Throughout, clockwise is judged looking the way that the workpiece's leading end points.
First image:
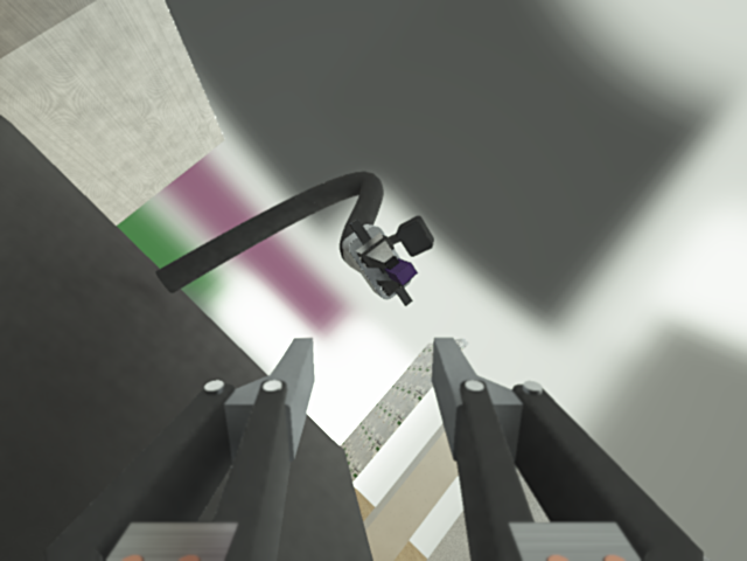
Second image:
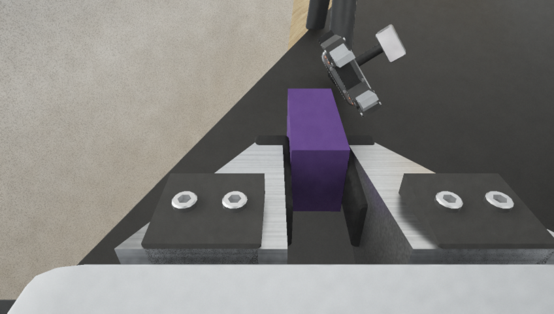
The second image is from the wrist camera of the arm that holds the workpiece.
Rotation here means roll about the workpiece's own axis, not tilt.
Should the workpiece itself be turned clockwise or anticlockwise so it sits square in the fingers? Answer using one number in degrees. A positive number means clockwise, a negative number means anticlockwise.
0

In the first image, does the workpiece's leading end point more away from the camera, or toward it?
Toward
